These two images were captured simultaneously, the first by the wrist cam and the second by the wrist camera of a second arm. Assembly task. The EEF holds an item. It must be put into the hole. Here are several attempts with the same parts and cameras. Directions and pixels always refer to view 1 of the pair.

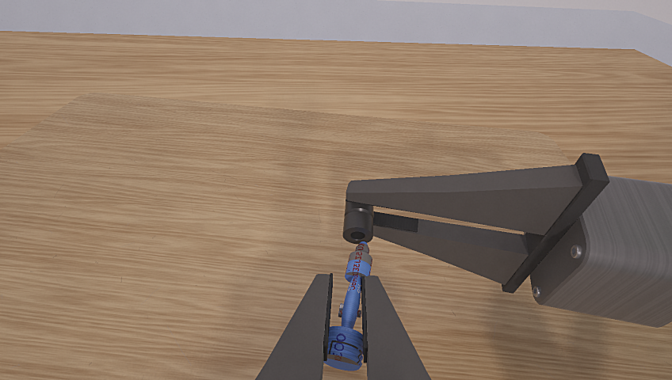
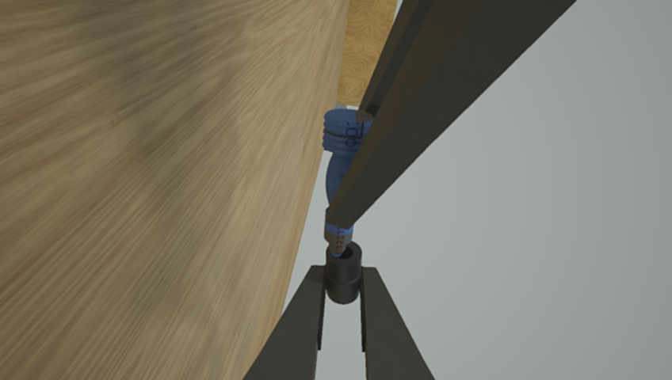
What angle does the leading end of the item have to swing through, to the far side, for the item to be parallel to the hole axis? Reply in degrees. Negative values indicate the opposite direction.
-4
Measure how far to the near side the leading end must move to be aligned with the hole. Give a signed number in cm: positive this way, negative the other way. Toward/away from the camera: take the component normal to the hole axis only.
0.27
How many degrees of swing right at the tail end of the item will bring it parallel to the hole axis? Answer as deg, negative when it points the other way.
7
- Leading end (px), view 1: (363, 243)
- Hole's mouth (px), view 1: (357, 236)
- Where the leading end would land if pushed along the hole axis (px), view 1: (363, 239)

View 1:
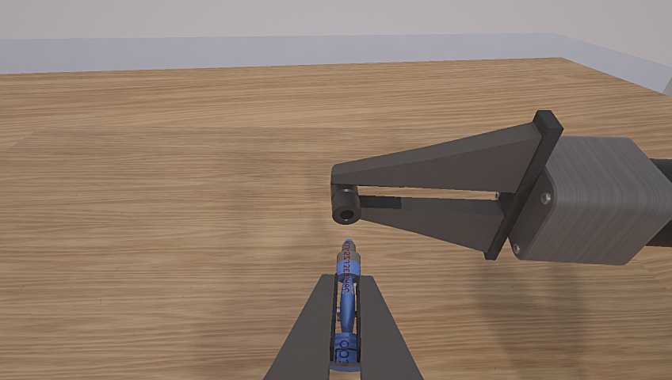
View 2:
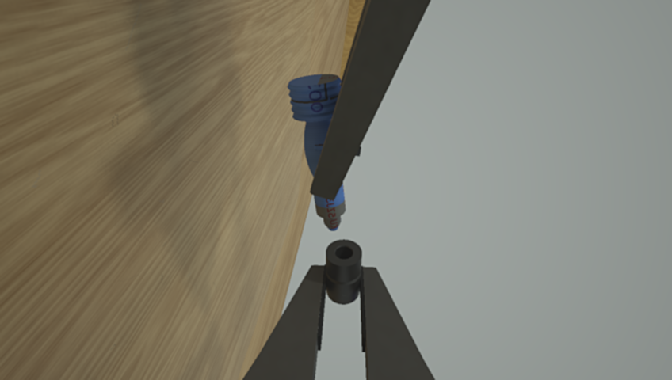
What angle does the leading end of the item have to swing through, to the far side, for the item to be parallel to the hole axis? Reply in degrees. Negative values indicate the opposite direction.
6
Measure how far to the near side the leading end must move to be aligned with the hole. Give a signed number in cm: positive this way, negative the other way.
0.39
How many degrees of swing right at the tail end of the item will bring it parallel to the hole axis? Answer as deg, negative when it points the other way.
6
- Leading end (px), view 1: (348, 240)
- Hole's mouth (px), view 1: (346, 215)
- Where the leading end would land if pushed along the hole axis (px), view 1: (346, 220)

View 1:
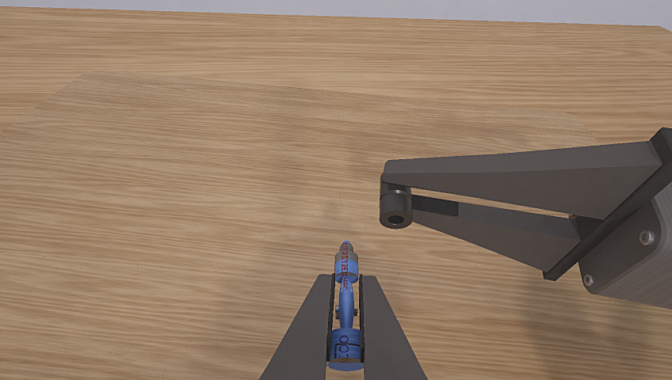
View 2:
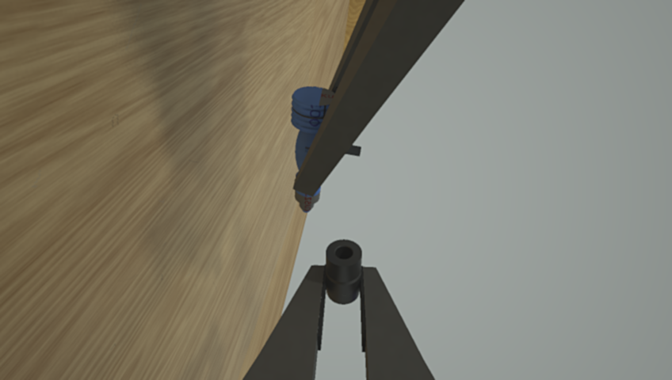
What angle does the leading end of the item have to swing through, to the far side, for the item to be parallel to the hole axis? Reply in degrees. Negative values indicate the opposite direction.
-7
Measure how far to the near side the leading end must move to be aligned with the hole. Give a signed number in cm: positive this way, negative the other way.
1.57
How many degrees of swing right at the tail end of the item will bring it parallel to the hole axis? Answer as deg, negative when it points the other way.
-4
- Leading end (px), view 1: (346, 242)
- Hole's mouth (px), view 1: (395, 220)
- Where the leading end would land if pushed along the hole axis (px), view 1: (346, 237)

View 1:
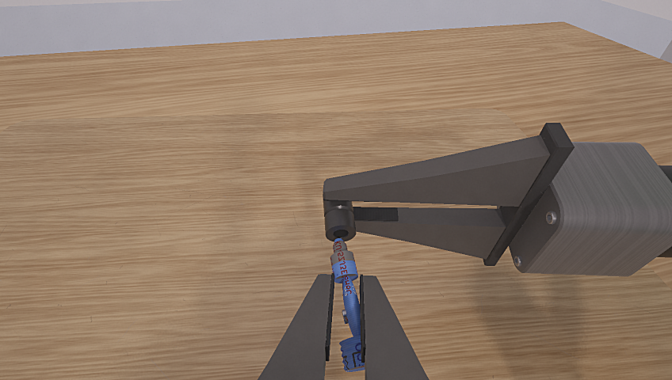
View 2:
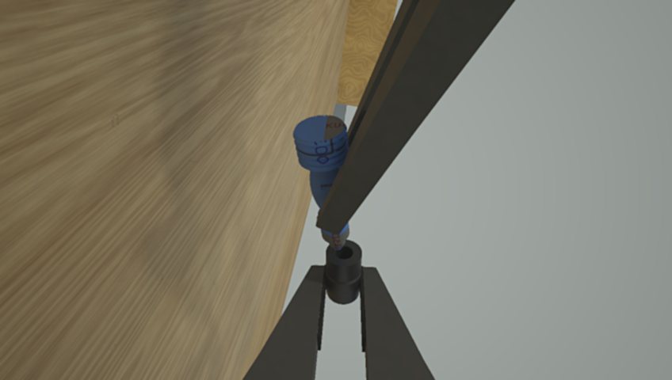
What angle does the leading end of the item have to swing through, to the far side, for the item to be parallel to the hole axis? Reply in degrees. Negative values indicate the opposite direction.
6
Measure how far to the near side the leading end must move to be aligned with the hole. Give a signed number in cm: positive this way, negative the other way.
0.23
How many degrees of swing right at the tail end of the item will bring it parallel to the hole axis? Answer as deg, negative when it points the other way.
-5
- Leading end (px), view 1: (338, 239)
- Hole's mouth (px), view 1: (340, 234)
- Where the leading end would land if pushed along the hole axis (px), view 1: (338, 237)

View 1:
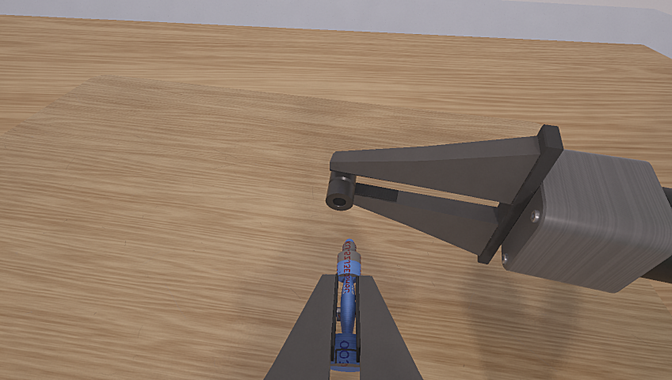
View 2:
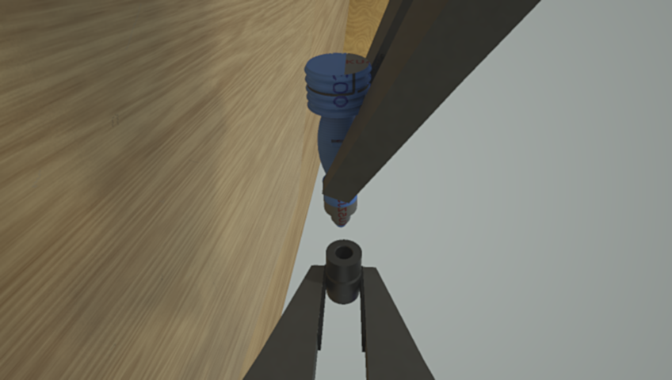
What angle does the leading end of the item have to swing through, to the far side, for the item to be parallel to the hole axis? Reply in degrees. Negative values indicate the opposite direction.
1
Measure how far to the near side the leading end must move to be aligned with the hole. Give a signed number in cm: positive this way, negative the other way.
0.06
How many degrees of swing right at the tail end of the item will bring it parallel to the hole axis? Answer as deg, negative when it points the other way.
-5
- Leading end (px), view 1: (349, 240)
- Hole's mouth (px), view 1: (339, 202)
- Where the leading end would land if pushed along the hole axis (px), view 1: (353, 205)
